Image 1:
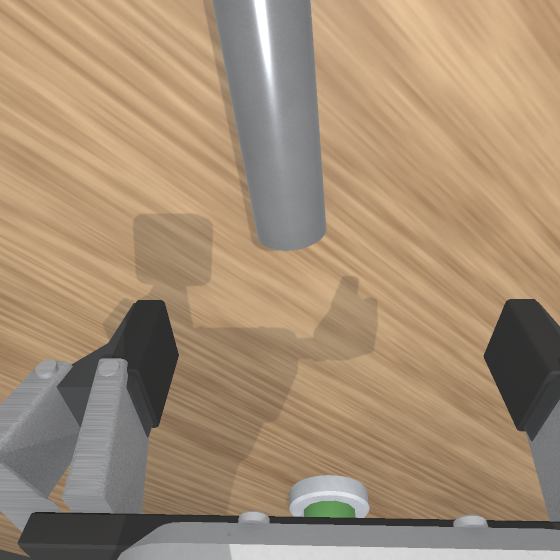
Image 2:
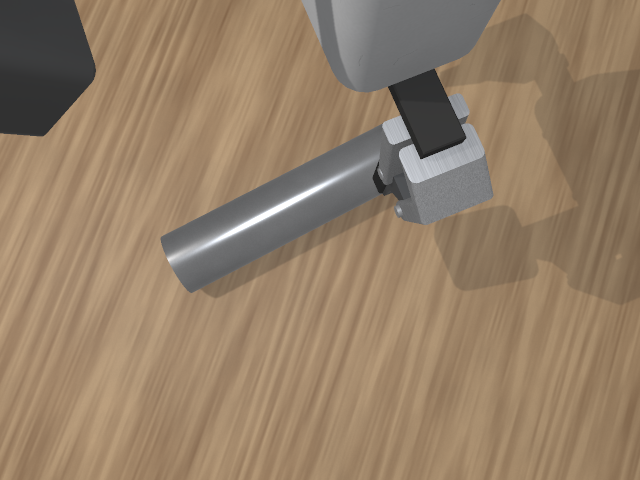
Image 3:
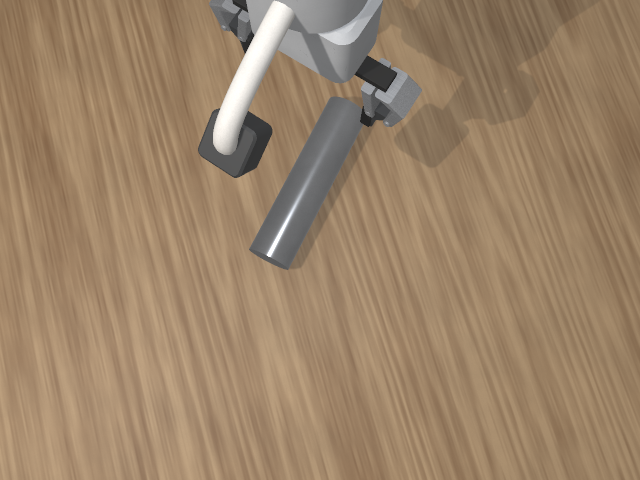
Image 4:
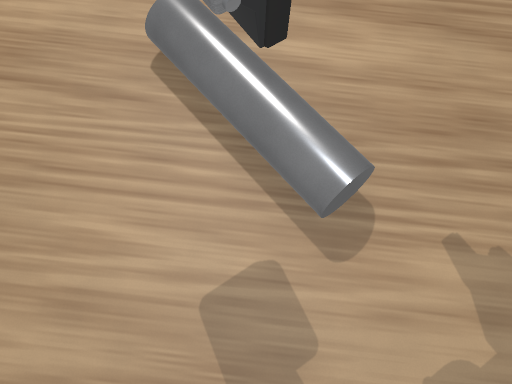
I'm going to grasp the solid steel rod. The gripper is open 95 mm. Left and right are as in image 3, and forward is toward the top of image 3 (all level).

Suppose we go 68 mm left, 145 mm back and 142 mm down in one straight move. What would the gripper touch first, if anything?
The table
